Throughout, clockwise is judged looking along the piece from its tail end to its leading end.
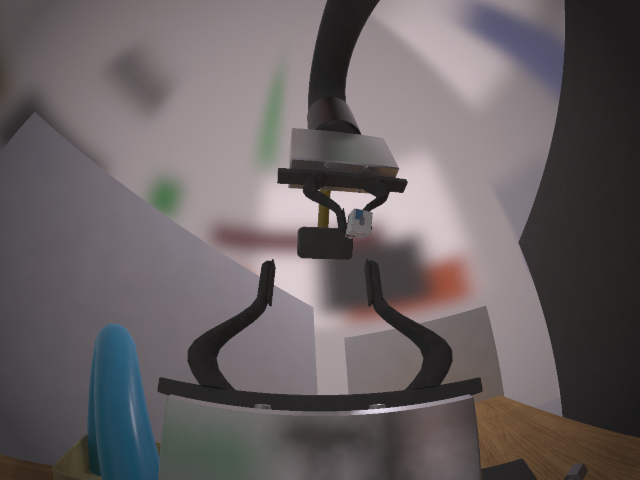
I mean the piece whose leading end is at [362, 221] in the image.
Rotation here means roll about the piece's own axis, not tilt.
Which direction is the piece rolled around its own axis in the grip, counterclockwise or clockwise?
counterclockwise
